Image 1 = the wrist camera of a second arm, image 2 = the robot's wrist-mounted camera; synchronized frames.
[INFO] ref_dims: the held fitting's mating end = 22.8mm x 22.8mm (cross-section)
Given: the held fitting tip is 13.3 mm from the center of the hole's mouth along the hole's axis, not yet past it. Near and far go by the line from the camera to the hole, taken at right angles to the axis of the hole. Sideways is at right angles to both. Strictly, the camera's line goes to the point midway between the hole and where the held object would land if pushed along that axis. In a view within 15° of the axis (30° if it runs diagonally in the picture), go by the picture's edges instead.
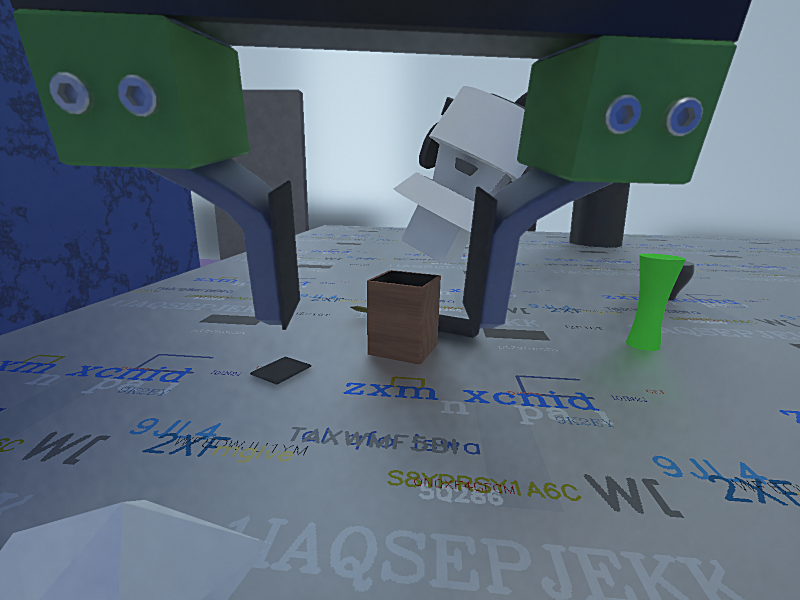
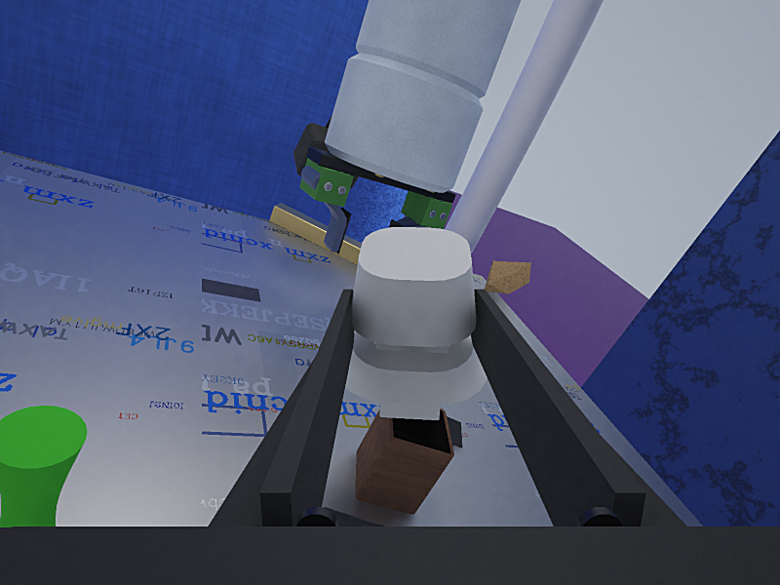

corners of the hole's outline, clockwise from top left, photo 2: [390, 394], [442, 410], [451, 454], [393, 437]
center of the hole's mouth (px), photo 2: [419, 423]
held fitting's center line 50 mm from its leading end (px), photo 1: [481, 150]
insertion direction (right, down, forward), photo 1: [-0.02, 0.96, 0.29]
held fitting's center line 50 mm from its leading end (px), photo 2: [413, 295]
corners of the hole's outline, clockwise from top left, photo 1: [369, 280], [391, 270], [438, 275], [421, 286]
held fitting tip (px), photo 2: [410, 398]
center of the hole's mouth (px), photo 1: [405, 278]
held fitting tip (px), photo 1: [429, 251]
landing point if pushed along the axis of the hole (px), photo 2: [396, 421]

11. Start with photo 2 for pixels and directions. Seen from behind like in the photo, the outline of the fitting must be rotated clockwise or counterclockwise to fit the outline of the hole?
counterclockwise

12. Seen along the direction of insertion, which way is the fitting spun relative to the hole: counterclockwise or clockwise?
It's spun clockwise.

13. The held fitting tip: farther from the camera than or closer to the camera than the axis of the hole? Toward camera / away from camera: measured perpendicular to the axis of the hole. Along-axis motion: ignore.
closer

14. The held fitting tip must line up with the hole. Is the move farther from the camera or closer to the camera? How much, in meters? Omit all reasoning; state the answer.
farther, 0.0075 m

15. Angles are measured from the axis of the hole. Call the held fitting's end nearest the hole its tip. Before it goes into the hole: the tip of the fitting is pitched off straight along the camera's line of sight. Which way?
Away from the lens

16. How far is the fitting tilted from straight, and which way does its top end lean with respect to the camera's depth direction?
16 degrees, top end toward the camera
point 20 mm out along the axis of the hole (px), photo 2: [440, 388]

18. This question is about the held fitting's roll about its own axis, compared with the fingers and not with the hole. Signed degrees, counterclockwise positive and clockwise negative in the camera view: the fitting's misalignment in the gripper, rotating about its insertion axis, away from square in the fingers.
-4°

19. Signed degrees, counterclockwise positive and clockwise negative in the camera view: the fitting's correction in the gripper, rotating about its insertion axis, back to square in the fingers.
4°
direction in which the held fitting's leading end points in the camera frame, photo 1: [-0.43, 0.84, 0.32]
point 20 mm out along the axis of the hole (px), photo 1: [406, 237]
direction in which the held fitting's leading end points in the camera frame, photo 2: [0.00, 0.83, 0.55]
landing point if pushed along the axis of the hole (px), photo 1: [428, 279]

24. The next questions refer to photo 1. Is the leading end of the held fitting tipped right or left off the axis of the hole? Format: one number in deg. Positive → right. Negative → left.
-24

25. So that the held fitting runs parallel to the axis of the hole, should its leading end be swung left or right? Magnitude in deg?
right, 24 deg

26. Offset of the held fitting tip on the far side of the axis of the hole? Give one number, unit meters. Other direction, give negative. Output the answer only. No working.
-0.0005

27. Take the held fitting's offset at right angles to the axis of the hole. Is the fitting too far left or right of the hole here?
right

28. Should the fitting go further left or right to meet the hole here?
left
